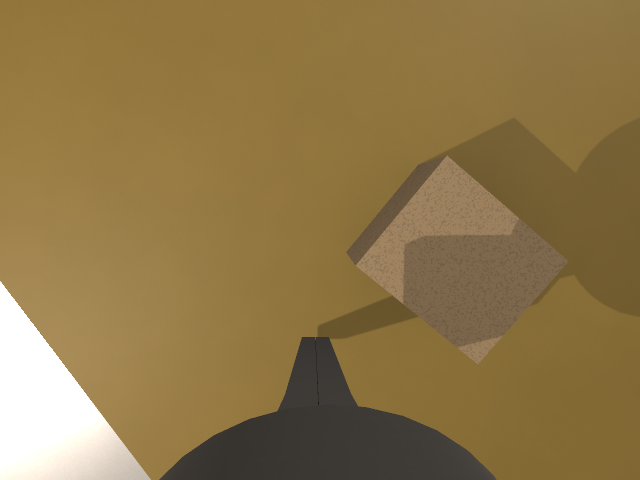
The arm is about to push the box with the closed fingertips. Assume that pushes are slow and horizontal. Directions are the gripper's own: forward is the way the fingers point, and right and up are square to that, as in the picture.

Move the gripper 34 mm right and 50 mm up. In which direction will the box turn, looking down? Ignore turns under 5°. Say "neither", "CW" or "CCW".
CW

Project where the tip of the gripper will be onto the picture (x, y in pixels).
(388, 235)

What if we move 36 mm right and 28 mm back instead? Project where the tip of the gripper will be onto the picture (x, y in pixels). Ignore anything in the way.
(408, 369)

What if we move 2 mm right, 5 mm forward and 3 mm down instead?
(320, 345)

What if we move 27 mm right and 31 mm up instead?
(374, 277)

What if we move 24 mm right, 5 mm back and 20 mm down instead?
(366, 387)
